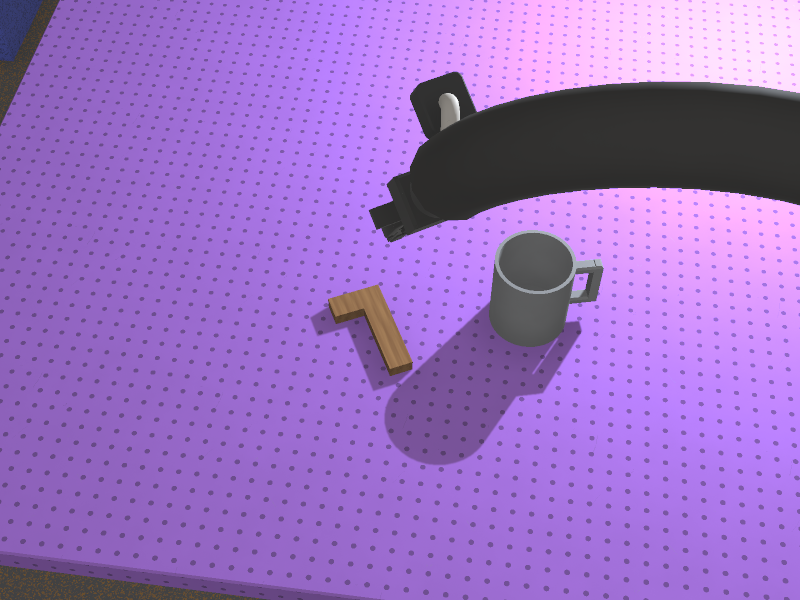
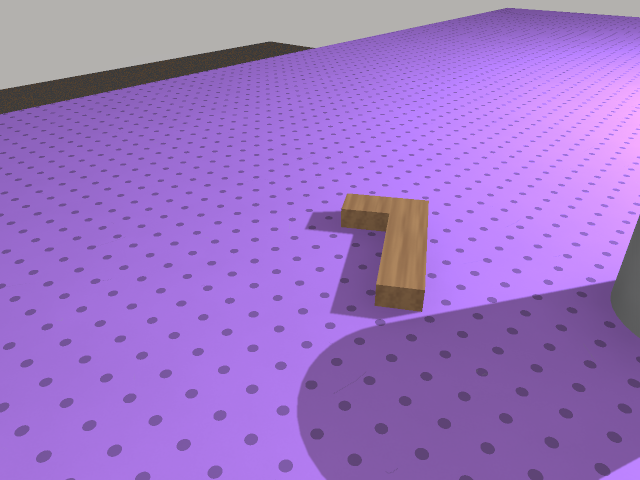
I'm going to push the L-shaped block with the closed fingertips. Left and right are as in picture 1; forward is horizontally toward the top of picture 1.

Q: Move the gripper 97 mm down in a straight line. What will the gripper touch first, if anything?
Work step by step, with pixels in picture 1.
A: Path of the gripper's tip: (392, 230) to (392, 295)
Height above the table: 146 mm to 49 mm
Nothing is in the way.
Answer: Nothing
